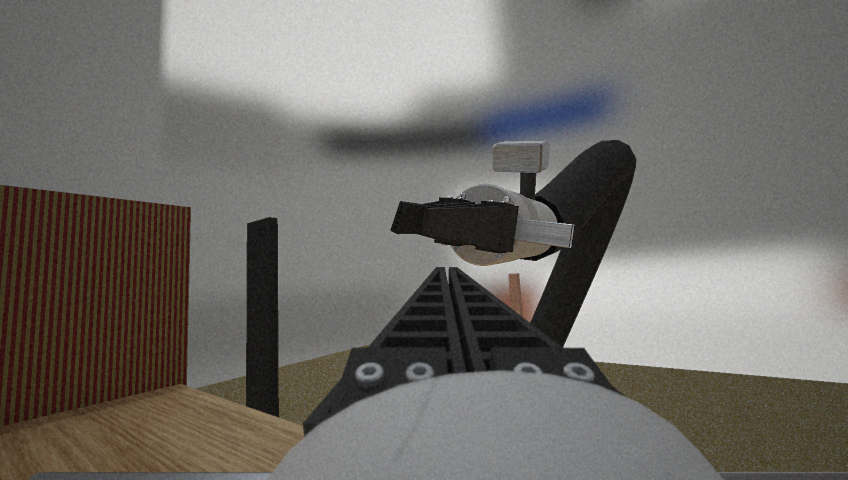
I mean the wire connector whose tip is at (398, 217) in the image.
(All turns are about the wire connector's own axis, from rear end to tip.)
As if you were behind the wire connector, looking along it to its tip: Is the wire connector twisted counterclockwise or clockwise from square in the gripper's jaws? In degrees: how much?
Counterclockwise, 15°
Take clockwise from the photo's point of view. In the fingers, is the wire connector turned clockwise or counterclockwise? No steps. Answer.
Clockwise
